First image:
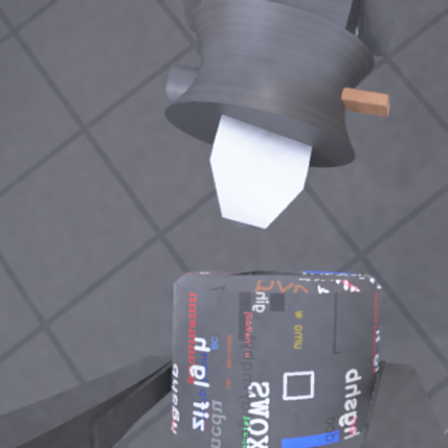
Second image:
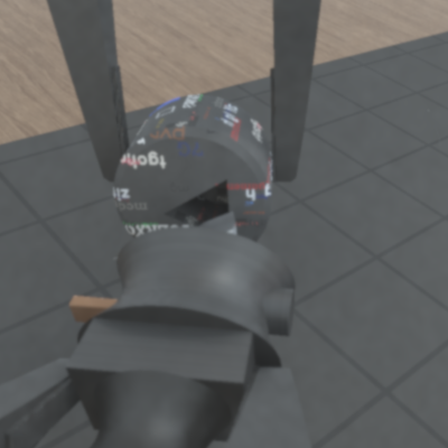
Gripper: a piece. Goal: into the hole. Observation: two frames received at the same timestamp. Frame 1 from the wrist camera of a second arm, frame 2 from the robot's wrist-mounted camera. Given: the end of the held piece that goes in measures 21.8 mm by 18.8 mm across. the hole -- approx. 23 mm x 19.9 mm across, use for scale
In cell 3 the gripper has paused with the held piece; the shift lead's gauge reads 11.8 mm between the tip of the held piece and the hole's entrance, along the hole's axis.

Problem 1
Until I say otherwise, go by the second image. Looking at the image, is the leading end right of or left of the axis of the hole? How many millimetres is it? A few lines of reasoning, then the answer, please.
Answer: Leading end at [224, 224], hole at [207, 213]
Gap along the axis ≈ 11.8 mm
Pushed straight in, it lands at [227, 205]
Its miss has a component of 17.8 px right
Scale that way ≈ 3.33 px/mm
Offset = 17.8 / 3.33 = 5.3 mm
Final answer: 5.3 mm right
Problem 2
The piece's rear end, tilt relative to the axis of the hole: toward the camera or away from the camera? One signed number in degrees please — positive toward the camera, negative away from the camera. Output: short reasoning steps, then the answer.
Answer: If it were straight, the piece would be seen about 29° from end-on
It's seen about 42° from end-on
Its rear end leans 42 - 29 = 13° away from the camera, so its leading end points toward the camera
Final answer: -13
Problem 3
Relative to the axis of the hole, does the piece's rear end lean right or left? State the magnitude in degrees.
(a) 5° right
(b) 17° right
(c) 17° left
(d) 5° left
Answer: d
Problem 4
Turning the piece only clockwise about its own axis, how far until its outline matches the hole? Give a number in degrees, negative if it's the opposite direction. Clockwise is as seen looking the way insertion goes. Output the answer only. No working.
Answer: -1
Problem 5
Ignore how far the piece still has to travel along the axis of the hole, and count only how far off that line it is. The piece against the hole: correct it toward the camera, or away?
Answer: away
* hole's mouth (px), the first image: [269, 273]
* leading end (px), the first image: [241, 224]
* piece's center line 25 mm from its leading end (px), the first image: [264, 128]
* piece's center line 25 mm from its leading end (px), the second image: [203, 285]
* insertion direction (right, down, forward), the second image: [-0.08, -0.53, 0.85]
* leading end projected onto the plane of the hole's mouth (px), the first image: [240, 273]
